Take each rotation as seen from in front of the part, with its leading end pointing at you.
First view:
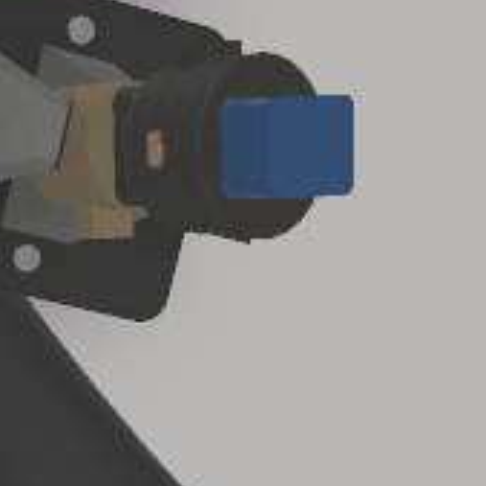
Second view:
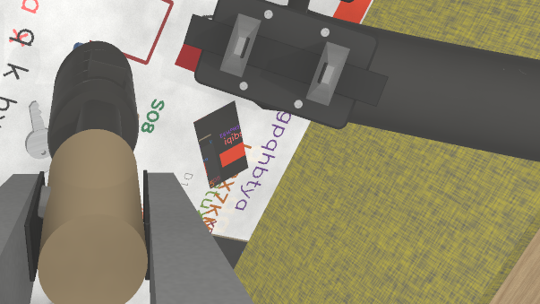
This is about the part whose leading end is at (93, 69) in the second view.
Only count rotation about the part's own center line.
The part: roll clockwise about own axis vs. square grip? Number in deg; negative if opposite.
-16

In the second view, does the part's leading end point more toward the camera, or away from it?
away
